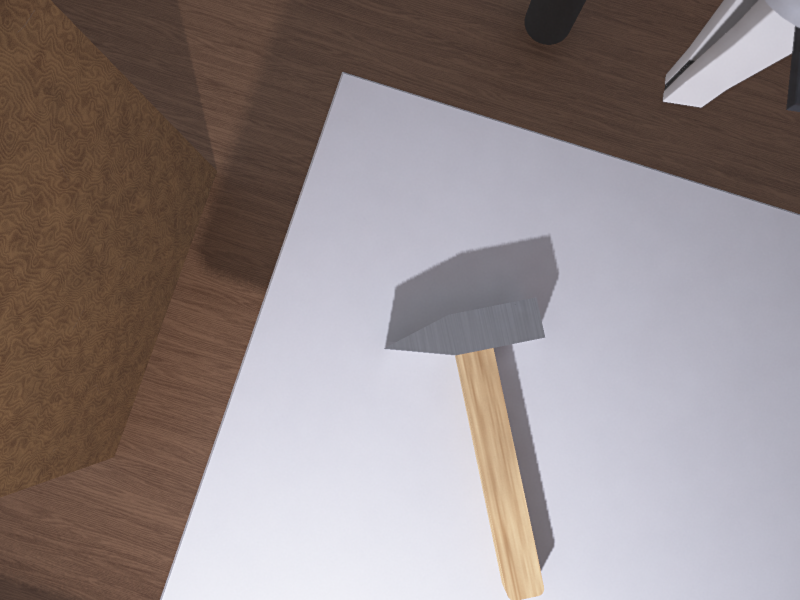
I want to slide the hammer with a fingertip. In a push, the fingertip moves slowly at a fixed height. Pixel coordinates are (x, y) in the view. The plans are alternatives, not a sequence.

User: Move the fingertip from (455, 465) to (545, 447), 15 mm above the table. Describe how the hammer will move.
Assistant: It slides, and turns counterclockwise by about 35° (seen from above).

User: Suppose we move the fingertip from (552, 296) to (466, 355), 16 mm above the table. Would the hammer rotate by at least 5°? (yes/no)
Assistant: no
